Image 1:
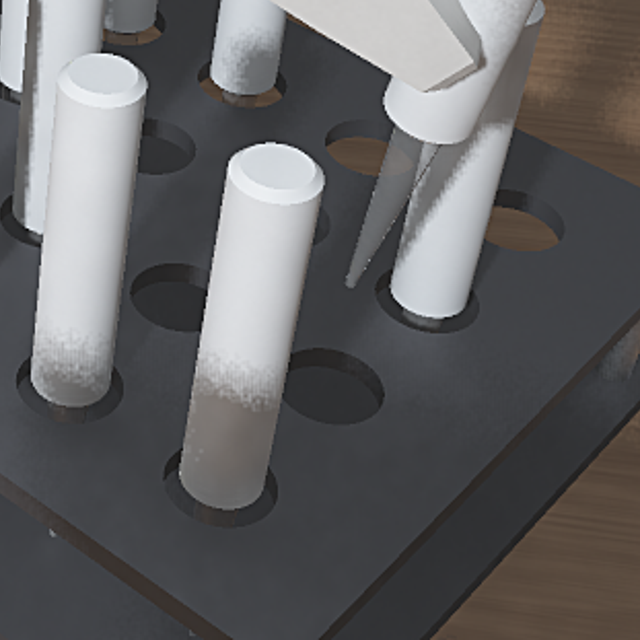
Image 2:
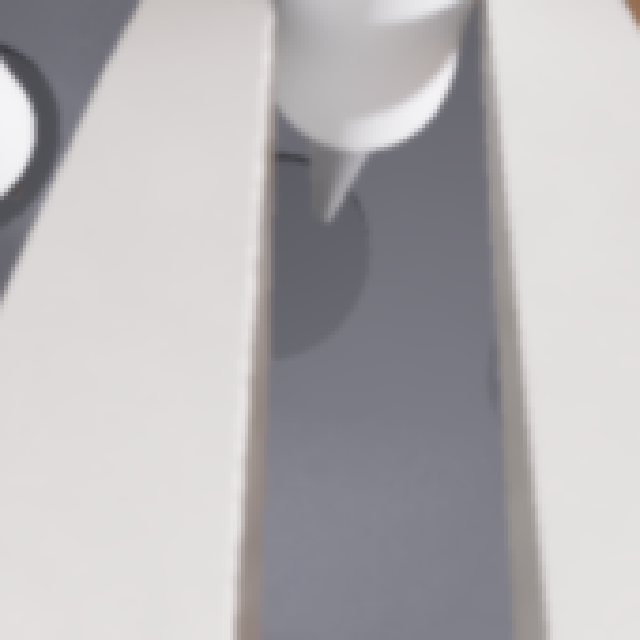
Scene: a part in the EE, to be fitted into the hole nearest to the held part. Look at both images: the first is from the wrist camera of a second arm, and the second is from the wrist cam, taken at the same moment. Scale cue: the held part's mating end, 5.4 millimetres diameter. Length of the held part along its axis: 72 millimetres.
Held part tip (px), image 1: (349, 283)
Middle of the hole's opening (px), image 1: (329, 385)
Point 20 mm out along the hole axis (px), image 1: (357, 258)
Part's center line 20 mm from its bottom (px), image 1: (406, 160)
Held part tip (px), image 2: (323, 213)
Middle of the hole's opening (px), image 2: (271, 254)
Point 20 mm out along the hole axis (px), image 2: (256, 215)
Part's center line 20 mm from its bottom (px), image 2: (348, 104)
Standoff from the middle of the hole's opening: 19 mm
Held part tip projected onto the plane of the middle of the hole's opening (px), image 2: (330, 251)
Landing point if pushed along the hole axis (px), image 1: (322, 407)
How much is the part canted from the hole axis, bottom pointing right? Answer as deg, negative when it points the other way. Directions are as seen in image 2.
-5
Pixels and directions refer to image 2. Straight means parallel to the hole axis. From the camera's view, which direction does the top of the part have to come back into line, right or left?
Left
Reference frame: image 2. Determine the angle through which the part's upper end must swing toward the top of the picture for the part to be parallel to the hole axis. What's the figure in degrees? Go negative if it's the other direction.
-9
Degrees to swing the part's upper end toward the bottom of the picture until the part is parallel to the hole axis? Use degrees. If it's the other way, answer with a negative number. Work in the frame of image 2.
9
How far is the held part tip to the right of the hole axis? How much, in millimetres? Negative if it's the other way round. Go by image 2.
4
